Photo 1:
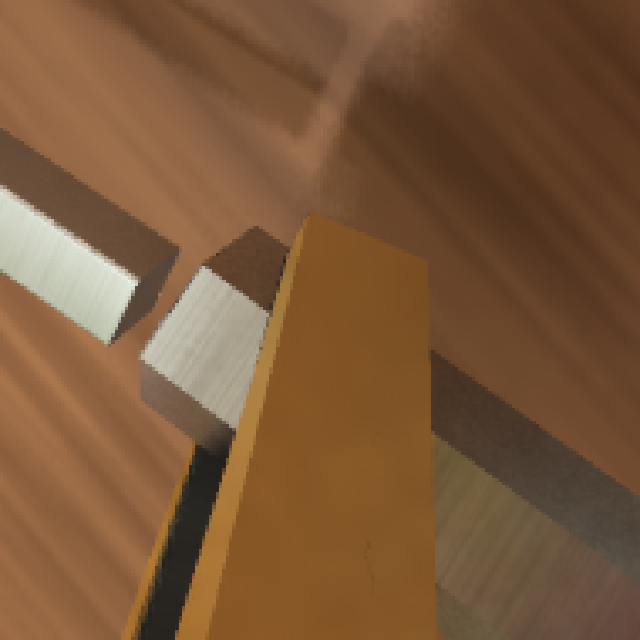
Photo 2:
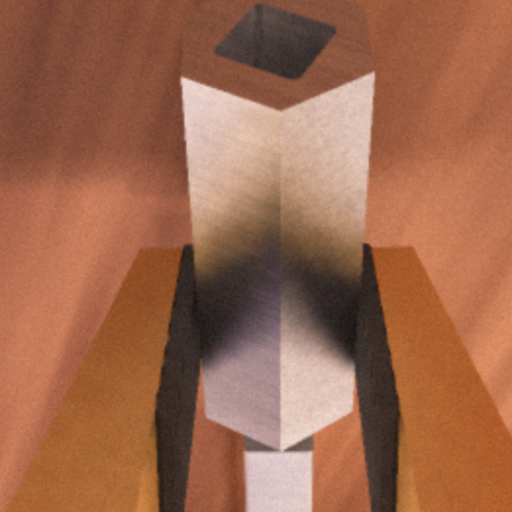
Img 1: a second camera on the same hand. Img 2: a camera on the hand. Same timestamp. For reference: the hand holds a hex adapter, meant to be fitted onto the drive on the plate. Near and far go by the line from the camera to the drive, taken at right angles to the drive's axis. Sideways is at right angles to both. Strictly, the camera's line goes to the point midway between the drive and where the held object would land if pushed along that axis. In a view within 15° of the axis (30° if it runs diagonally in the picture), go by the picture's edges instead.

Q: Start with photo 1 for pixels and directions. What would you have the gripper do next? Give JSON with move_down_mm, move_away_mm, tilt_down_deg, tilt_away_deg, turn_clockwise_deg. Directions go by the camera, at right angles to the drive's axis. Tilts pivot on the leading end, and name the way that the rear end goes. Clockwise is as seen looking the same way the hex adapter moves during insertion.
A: {"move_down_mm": 1.3, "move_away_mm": -1.6, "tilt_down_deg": -2, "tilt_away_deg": 3, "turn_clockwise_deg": -28}
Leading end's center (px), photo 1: [196, 309]
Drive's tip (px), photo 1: [145, 296]
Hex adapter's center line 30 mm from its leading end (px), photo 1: [525, 552]
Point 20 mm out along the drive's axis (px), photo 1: [366, 447]
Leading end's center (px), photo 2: [277, 381]
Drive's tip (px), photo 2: [278, 423]
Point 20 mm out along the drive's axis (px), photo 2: [278, 269]
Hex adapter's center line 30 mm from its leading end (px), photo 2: [276, 142]
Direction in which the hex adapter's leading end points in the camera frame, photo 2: [0.00, 0.76, 0.65]
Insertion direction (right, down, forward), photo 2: [0.00, 0.80, 0.60]
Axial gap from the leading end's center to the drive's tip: 3 mm
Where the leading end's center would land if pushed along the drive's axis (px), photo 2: [277, 405]
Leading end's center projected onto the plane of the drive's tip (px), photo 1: [159, 284]
